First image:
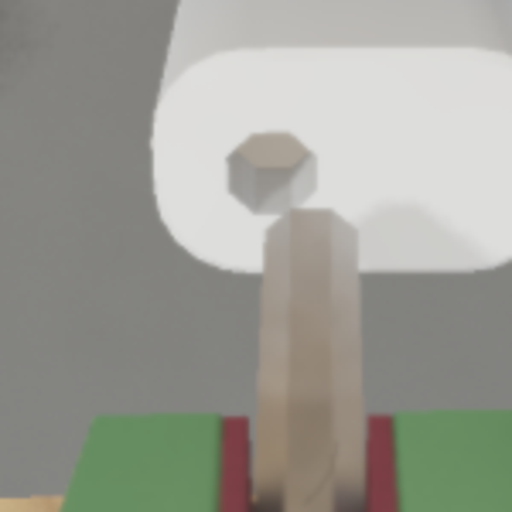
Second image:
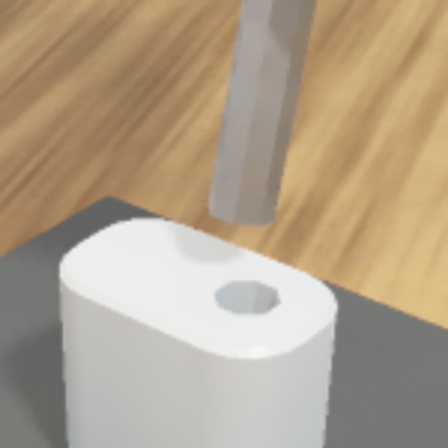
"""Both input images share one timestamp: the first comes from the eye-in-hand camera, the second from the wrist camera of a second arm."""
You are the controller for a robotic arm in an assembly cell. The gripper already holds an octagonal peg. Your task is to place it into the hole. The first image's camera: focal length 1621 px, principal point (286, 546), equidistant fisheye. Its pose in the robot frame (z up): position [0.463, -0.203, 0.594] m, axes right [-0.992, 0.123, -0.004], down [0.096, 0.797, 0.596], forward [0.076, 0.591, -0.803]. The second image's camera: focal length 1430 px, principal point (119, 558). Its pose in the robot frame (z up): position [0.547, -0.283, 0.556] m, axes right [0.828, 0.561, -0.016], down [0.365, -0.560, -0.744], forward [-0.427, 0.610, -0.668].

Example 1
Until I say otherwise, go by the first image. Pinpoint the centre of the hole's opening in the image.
(272, 174)
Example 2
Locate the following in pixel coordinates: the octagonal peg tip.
(311, 244)
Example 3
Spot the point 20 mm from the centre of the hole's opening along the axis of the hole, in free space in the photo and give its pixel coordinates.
(268, 274)
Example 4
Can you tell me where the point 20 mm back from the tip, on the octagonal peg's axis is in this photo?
(310, 406)
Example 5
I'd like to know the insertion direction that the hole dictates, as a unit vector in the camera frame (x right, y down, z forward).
[0.00, -0.60, 0.80]
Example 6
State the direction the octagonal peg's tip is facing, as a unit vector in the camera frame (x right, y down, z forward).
[0.01, -0.75, 0.66]
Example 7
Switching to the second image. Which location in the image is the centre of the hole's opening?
(247, 297)
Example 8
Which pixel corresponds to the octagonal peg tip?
(240, 213)
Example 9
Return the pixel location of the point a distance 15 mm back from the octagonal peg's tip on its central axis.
(262, 91)
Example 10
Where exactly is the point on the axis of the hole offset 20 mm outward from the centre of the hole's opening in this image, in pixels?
(254, 149)
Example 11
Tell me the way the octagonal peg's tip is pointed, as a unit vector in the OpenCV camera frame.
[-0.13, 0.83, 0.54]
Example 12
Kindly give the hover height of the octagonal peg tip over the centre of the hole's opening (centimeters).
0.95
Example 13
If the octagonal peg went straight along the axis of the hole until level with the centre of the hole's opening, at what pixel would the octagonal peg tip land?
(237, 280)
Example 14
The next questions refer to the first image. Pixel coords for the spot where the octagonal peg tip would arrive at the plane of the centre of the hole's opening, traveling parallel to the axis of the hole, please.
(310, 199)
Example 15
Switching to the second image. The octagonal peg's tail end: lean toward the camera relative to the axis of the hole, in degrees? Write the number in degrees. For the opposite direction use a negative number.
-9.3
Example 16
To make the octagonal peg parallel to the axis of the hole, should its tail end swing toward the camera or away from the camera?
toward
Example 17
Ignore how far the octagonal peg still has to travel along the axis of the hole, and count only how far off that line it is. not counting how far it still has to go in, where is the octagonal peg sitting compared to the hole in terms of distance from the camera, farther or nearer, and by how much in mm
farther, 4.0 mm
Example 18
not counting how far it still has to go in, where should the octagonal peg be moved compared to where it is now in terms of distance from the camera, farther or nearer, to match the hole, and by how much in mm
nearer, 4.0 mm
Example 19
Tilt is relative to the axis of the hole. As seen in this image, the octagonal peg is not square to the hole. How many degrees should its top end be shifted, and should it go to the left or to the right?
7.4 degrees, to the left
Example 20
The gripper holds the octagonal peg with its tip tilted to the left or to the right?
The tip is tilted to the left.
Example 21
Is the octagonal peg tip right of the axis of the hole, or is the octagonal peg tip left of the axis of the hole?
left
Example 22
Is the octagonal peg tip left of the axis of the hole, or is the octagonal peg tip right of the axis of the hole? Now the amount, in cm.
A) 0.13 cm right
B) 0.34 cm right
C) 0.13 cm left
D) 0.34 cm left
C
